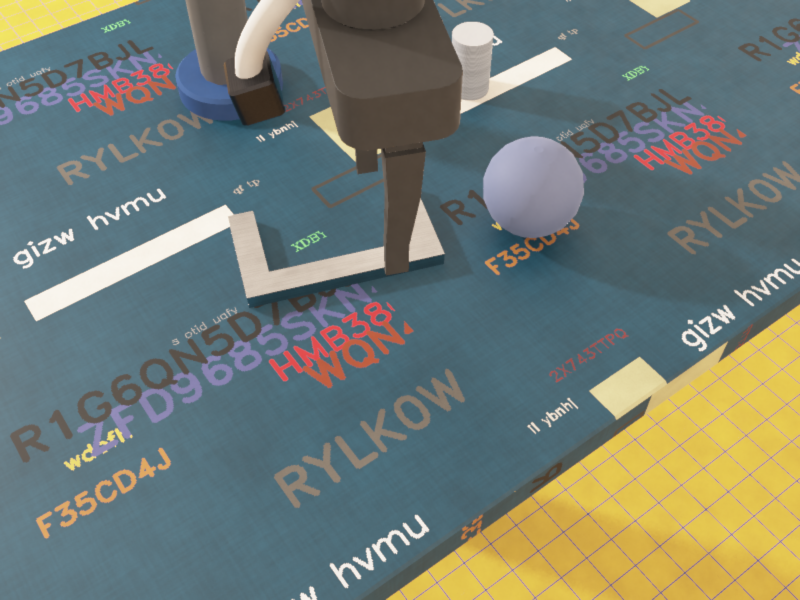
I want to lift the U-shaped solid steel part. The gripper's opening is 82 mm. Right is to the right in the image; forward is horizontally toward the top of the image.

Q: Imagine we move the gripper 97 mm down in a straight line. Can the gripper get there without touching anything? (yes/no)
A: no
